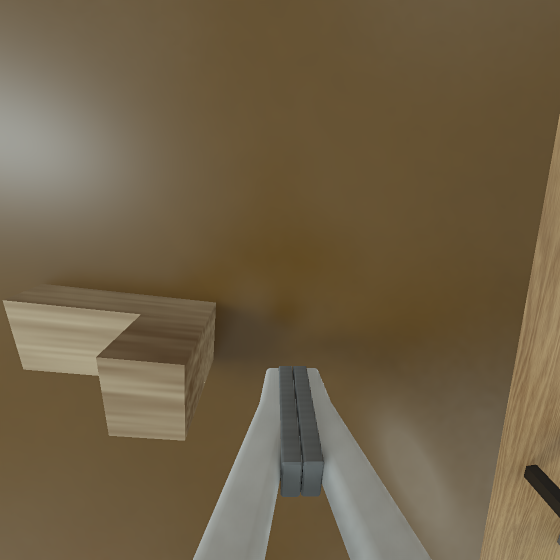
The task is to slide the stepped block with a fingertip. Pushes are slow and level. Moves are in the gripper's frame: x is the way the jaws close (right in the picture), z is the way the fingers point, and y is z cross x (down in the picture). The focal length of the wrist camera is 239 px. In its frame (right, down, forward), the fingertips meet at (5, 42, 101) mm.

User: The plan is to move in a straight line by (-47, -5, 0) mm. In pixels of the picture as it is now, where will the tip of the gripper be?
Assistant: (177, 369)

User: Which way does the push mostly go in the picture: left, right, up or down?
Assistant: left

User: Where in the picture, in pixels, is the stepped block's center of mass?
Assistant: (135, 346)

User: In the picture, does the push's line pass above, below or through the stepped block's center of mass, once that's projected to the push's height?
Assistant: Through it

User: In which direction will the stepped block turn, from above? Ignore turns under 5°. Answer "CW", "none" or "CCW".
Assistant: none
